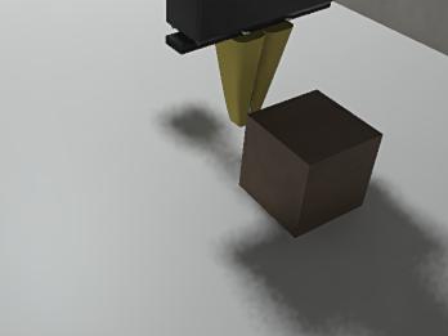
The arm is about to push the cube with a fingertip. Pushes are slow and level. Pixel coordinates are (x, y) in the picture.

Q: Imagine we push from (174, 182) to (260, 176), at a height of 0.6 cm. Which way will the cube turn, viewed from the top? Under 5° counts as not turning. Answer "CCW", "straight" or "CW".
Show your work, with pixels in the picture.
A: In the picture, it goes mostly right.
The center of mass is at (306, 161). Projected to the push's height, it's at (301, 187).
The push's line passes above the center of mass.
Pushing right, above the center of mass, turns it clockwise.
Answer: CW
